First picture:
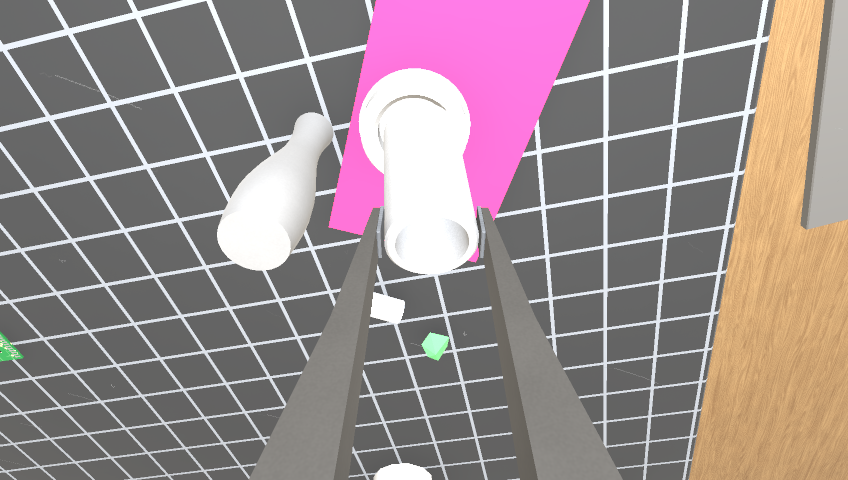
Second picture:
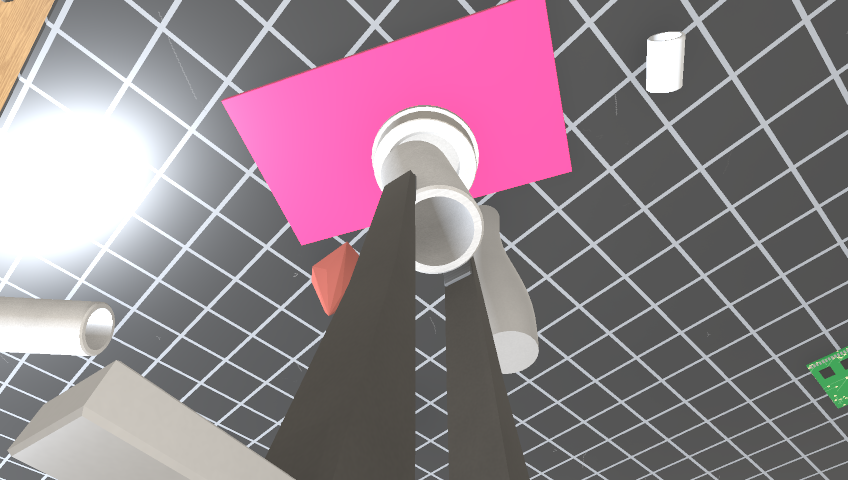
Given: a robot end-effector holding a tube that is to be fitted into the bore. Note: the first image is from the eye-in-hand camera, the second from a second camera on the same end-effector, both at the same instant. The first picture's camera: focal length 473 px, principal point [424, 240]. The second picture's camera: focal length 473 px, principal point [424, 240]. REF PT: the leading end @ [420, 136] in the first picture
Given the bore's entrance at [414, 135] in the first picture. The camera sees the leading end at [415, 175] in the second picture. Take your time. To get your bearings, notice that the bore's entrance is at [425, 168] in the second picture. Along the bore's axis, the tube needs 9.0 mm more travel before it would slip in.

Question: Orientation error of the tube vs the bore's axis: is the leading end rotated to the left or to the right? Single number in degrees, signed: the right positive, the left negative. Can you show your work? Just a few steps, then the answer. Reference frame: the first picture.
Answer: Leading end at [420, 136]
50 mm back along its center line: [428, 209]
If it were straight, that would be at [419, 187]
The difference has a component of 10.1 px to the right
At about 2.71 px/mm, that's 10.1 / 2.71 = 3.7 mm
Its back end leans asin(3.7 / 50) = 4° that way, so its leading end points to the left
Final answer: -4
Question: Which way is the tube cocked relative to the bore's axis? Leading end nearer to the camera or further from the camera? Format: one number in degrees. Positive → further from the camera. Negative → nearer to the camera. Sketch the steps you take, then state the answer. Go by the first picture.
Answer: Leading end at [420, 136]
50 mm back along its center line: [428, 209]
If it were straight, that would be at [419, 187]
The difference has a component of 22.7 px further from the camera
At about 2.39 px/mm, that's 22.7 / 2.39 = 9.5 mm
Its back end leans asin(9.5 / 50) = 11° that way, so its leading end points nearer to the camera
Final answer: -11
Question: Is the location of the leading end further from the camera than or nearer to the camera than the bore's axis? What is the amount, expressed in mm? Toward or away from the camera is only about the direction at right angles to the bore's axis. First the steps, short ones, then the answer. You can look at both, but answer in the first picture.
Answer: The first picture: leading end at [420, 136], bore at [414, 135]
The second picture: leading end at [415, 175], bore at [425, 168]
Let g be the gap along the axis, d the offset away from the first picture's camera, and s the offset to the right in the first picture
s ≈ 3.0 mm
In the first picture it looks 0.1 mm out along the axis: 0.36 g + 0.93 d - 0.02 s = 0.1
In the second picture it looks 3.1 mm out along the axis: 0.42 g - 0.47 d - 0.78 s = 3.1
Solving: g = 9.2 mm, d = -3.4 mm
Final answer: Nearer, 3.4 mm
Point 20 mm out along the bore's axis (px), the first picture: [413, 152]
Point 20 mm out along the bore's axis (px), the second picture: [425, 187]
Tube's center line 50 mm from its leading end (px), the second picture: [429, 212]
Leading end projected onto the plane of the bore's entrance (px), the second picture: [416, 167]
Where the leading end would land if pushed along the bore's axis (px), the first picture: [420, 129]
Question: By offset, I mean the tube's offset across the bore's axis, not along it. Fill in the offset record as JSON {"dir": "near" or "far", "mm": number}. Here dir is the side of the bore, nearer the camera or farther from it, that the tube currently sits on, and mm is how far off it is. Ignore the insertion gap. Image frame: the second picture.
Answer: {"dir": "near", "mm": 0.7}
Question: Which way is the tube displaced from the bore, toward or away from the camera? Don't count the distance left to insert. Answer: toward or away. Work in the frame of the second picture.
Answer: toward
